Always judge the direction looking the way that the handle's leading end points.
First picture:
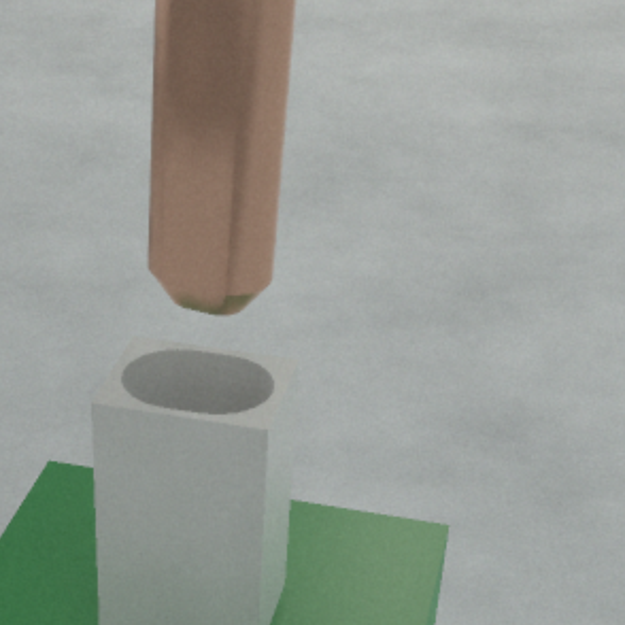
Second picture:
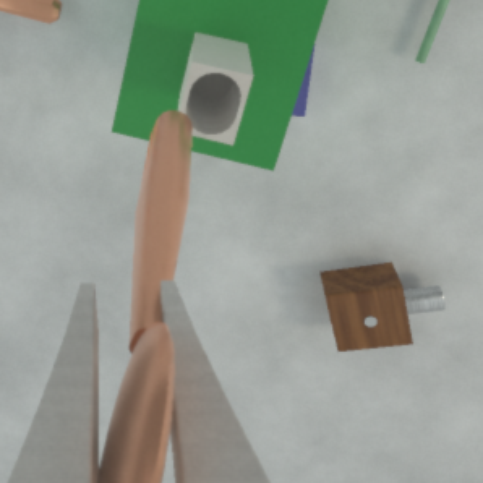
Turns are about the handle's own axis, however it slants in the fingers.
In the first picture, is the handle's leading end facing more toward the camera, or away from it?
Away
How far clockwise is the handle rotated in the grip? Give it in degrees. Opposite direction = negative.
22
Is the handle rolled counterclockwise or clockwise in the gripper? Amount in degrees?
22° clockwise
